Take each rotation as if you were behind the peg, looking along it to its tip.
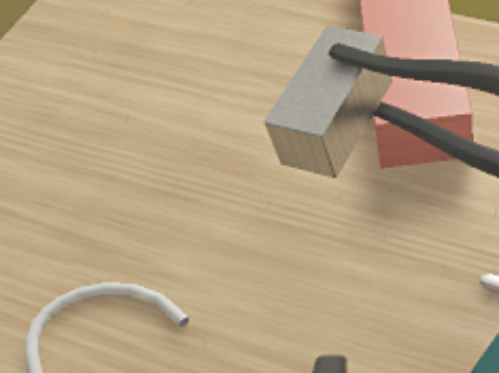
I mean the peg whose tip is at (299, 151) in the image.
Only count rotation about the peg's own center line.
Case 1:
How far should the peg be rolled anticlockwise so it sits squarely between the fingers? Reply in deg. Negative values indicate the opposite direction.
+8.3

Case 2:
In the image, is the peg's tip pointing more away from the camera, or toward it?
Toward
